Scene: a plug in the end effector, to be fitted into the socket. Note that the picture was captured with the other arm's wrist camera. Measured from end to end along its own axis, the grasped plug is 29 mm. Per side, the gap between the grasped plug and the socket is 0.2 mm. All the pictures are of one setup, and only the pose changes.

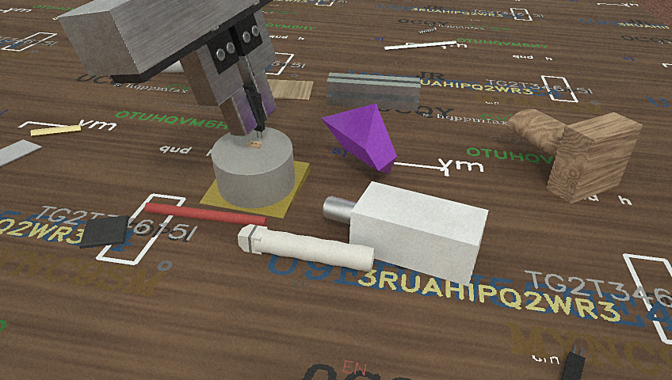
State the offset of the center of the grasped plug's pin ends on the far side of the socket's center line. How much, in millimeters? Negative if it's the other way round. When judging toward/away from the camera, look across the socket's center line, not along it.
2.8
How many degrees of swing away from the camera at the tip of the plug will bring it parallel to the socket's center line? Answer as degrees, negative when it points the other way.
0
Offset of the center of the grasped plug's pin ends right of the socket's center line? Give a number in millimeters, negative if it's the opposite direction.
3.7
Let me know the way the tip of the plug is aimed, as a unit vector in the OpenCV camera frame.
[0.01, 0.75, 0.66]
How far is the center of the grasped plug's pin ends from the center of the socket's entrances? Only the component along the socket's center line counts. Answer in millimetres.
1.3 mm

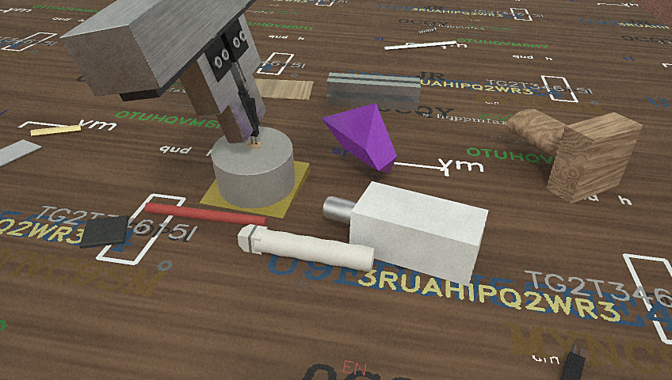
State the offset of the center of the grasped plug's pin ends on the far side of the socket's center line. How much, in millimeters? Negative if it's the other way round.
0.0
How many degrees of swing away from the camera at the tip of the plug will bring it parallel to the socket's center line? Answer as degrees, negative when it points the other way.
0
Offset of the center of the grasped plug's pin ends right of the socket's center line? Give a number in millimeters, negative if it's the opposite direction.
0.0
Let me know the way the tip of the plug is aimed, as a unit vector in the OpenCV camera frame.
[0.01, 0.75, 0.66]
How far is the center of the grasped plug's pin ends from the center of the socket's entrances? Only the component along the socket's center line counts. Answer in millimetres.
0.1 mm

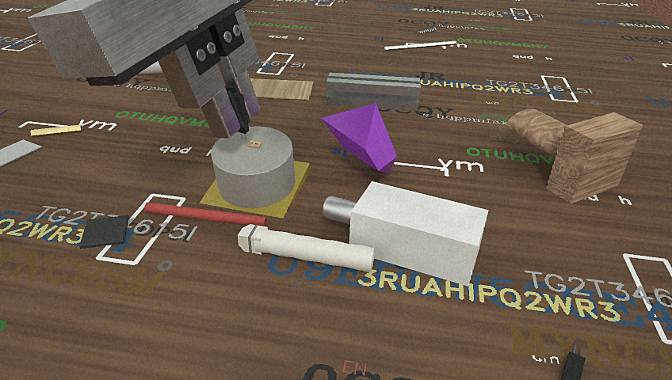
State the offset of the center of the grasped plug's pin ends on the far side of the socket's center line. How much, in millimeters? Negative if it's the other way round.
-1.6
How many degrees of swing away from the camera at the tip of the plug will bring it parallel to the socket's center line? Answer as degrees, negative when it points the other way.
1
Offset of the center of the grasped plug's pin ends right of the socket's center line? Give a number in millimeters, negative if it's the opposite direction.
-5.2
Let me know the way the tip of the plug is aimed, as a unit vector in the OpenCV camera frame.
[0.02, 0.75, 0.66]
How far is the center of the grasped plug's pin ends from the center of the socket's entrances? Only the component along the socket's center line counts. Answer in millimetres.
4.3 mm

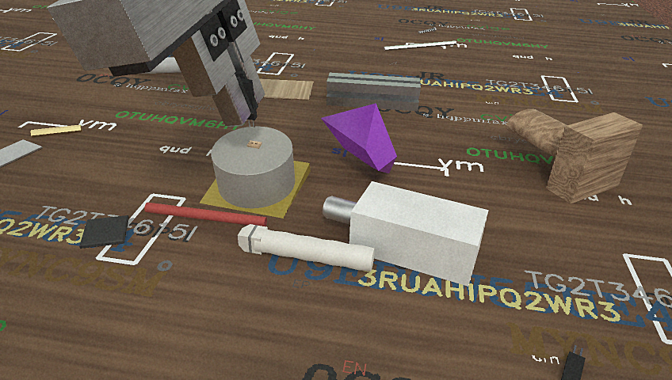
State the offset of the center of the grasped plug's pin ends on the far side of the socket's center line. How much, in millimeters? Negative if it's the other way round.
-0.1
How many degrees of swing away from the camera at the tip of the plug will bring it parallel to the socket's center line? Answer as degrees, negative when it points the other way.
0
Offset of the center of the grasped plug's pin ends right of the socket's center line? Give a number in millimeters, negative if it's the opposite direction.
0.1
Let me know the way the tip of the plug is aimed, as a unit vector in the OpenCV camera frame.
[0.01, 0.75, 0.66]
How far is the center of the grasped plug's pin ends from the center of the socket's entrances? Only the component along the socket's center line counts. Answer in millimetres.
11.1 mm

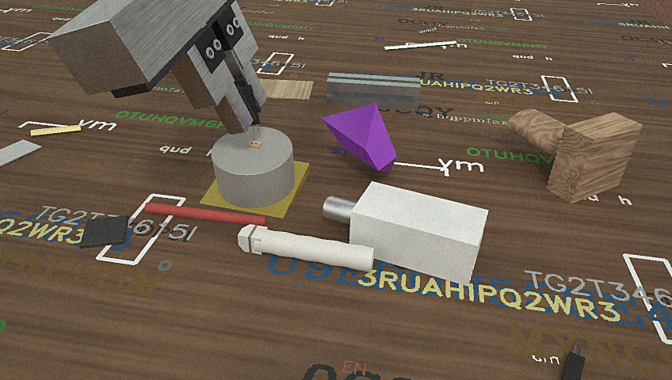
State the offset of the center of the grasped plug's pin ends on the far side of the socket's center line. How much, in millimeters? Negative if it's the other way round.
1.9
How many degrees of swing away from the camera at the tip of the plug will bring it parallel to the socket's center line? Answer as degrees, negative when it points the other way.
-1
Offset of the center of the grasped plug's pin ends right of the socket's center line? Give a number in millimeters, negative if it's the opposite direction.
2.2
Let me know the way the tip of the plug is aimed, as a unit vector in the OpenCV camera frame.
[0.09, 0.73, 0.68]
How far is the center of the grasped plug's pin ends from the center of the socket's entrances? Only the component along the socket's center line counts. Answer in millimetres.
6.4 mm

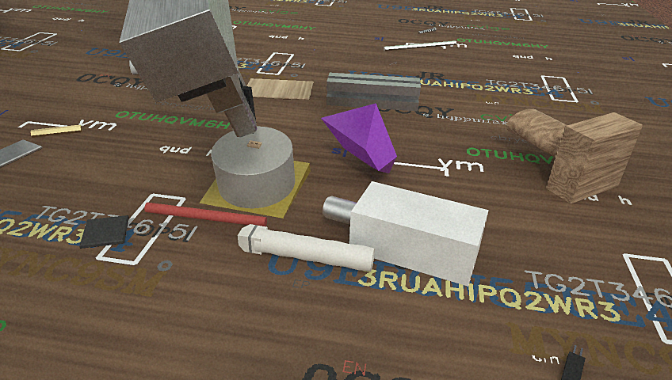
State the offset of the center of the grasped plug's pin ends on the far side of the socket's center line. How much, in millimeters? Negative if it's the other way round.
0.7
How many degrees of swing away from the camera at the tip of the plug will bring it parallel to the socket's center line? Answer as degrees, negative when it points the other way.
0
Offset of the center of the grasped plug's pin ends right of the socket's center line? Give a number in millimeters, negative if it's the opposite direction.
-0.9
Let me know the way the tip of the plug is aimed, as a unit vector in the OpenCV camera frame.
[0.01, 0.75, 0.66]
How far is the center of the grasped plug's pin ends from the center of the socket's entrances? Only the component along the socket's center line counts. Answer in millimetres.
6.7 mm

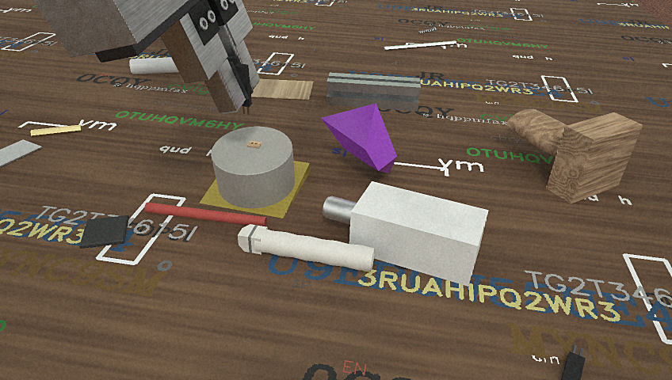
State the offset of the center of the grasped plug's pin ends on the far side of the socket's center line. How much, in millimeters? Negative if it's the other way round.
-0.3
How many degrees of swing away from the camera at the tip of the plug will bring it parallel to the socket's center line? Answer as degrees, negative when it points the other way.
0
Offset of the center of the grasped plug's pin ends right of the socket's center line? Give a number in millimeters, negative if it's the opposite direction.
-2.0
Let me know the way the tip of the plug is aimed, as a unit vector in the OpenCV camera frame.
[-0.03, 0.76, 0.65]
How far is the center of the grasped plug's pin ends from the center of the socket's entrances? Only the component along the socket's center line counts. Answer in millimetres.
19.9 mm

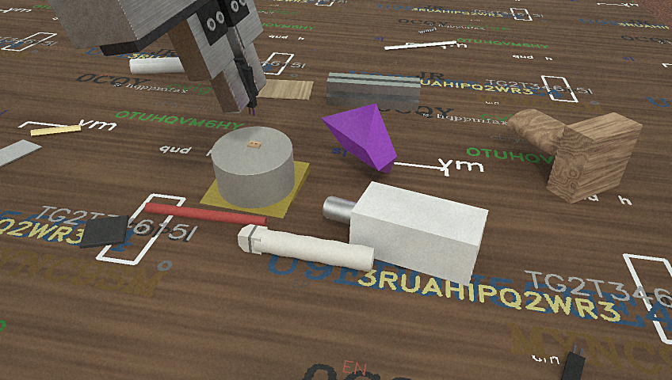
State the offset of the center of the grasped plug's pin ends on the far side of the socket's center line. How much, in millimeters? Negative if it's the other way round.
1.6
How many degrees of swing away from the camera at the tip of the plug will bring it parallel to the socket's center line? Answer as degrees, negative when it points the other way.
0
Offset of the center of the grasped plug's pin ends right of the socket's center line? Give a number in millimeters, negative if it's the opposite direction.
1.0
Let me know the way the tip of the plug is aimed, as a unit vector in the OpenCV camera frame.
[0.01, 0.75, 0.66]
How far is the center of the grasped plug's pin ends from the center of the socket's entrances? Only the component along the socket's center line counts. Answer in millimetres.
17.9 mm
